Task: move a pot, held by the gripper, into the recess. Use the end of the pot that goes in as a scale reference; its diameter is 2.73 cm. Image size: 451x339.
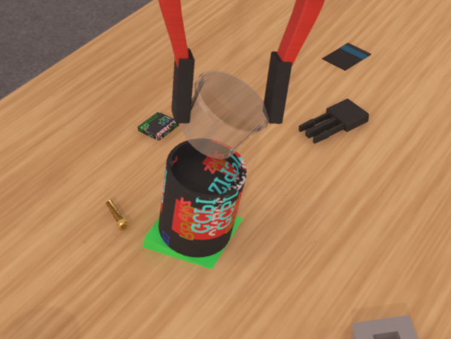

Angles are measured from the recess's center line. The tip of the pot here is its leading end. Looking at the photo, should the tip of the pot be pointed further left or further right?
It should be pointed further right.

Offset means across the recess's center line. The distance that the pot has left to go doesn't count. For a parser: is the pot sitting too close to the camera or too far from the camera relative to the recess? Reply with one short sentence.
It is too close to the camera.

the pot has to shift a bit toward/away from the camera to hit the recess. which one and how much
away, 4 mm

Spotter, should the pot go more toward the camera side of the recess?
No

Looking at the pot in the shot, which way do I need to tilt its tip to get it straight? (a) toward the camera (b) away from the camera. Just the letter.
b

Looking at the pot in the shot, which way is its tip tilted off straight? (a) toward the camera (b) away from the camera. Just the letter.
a

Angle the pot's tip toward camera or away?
away

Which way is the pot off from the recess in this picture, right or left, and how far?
Left, 2 mm
